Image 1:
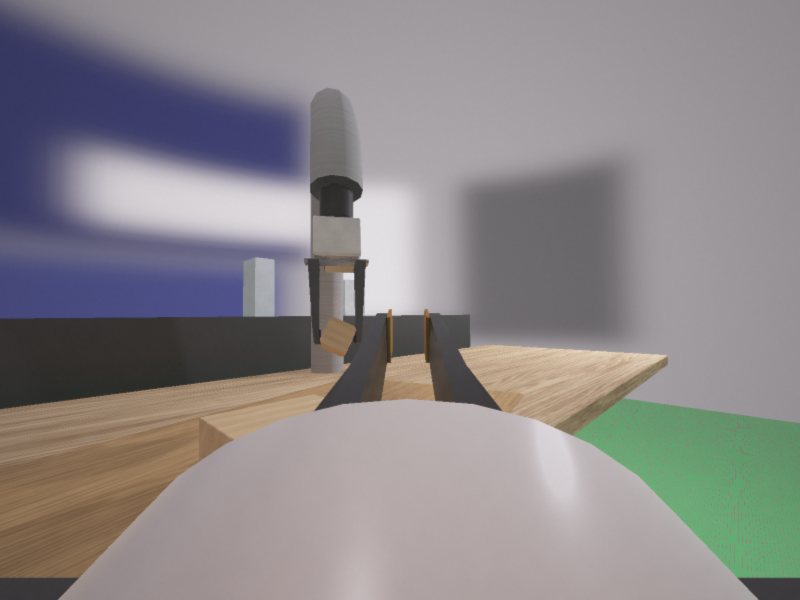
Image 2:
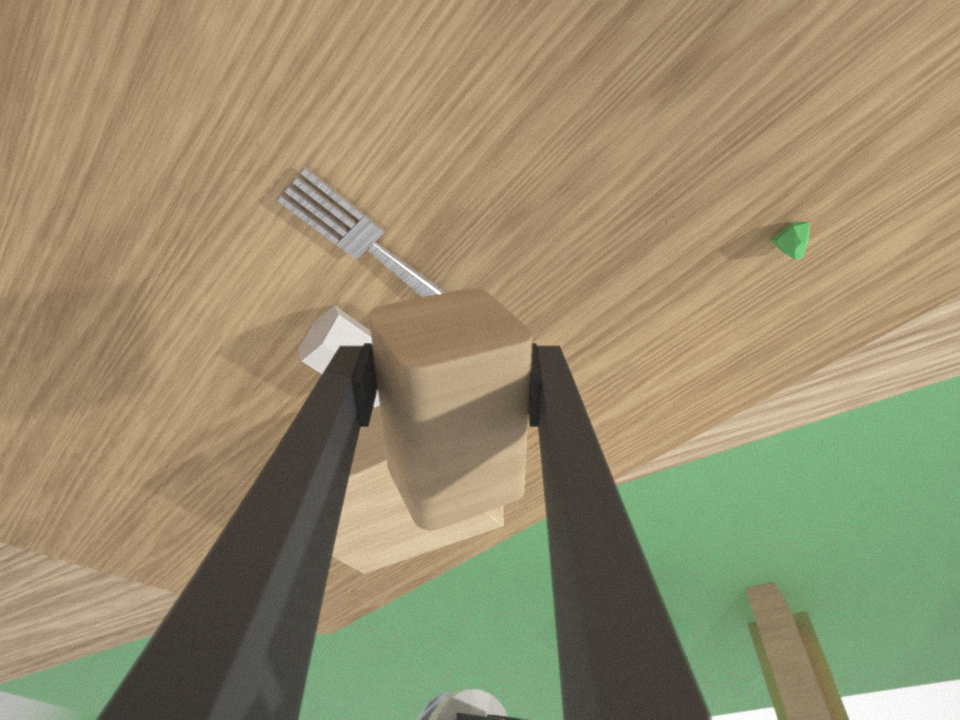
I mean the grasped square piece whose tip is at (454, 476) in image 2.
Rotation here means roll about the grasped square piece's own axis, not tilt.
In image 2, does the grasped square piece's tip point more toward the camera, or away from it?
Away
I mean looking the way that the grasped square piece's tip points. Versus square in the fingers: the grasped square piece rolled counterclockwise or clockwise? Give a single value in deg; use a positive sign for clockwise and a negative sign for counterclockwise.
-26
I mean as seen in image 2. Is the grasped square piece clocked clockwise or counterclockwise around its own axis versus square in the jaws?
Counterclockwise
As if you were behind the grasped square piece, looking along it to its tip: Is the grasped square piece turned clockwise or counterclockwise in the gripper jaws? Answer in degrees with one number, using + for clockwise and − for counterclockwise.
-26
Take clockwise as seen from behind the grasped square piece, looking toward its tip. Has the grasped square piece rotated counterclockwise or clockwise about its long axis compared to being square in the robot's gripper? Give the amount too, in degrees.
Counterclockwise, 26 degrees
